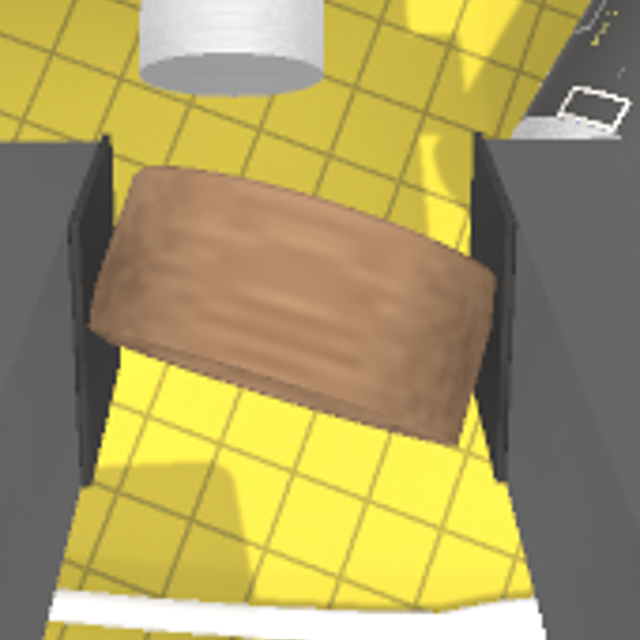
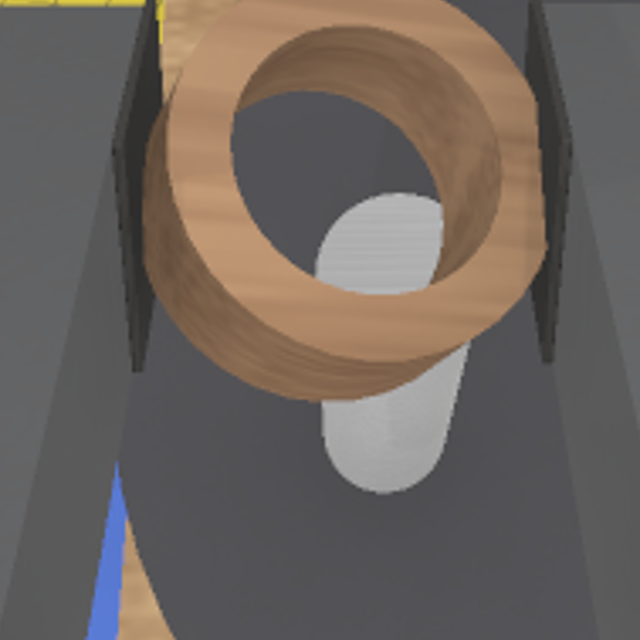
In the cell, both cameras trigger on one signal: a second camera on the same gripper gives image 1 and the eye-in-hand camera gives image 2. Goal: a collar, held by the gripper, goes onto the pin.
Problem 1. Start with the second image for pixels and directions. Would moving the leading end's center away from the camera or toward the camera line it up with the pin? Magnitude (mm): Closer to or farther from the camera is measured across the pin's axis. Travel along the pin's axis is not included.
Toward, 0.7 mm

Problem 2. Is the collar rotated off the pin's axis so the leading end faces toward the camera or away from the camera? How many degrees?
Away, 1°

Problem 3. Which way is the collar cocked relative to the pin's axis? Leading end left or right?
Left

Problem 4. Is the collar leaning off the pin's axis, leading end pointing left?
Yes

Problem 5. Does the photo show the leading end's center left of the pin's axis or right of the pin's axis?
Left

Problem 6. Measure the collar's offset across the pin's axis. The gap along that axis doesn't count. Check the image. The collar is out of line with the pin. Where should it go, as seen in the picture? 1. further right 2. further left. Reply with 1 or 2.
1

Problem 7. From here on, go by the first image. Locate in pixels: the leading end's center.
[317, 231]

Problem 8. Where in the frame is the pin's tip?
[231, 76]

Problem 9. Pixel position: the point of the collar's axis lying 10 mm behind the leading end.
[272, 377]

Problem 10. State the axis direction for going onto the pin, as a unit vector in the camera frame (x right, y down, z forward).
[-0.01, -0.97, 0.23]

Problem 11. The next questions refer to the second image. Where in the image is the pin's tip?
[400, 273]

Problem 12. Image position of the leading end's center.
[321, 210]

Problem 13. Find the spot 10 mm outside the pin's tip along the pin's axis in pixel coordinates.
[405, 225]

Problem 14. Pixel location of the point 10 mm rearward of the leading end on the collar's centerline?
[367, 157]

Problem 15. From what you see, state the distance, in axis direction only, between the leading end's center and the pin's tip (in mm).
10.4 mm

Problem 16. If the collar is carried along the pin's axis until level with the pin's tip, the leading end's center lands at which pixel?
[322, 262]

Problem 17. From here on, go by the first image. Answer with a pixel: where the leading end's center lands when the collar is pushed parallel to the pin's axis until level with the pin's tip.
[316, 79]

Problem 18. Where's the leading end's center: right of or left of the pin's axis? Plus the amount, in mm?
Right, 5.7 mm

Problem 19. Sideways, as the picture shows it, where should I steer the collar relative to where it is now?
Further left
